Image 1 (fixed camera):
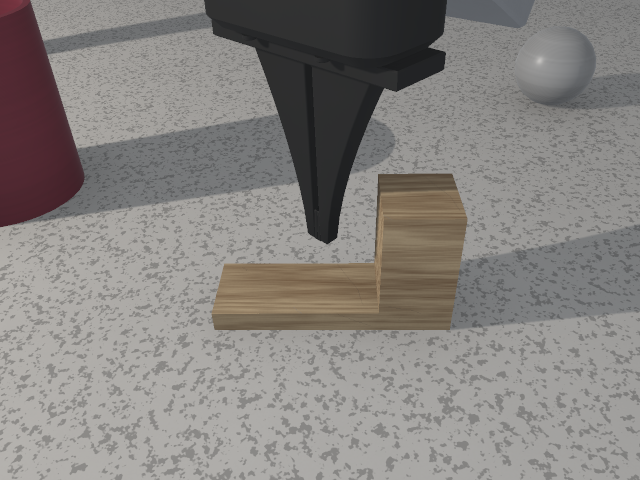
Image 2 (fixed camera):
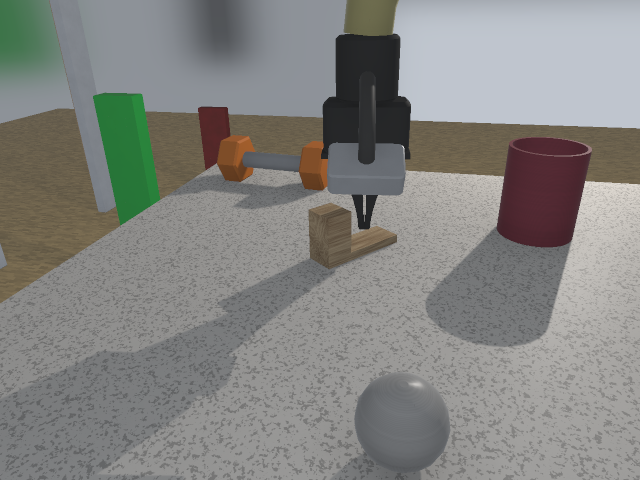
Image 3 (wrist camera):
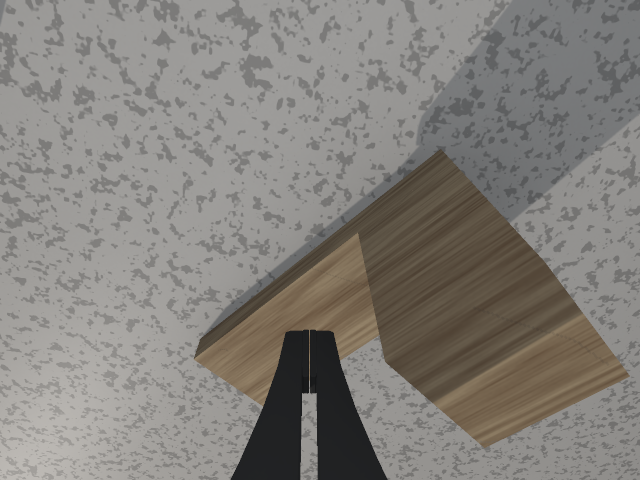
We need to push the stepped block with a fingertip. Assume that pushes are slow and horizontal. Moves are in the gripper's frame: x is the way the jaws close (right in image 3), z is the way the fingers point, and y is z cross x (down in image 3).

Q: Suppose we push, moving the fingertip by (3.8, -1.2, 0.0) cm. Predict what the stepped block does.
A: It slides along with almost no turn.

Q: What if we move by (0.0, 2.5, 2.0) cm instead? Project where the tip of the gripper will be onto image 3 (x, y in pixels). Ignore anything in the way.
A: (309, 351)

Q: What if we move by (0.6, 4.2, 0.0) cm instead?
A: (328, 443)

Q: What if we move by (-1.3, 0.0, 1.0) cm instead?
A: (260, 311)

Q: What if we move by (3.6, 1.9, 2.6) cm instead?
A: (419, 324)
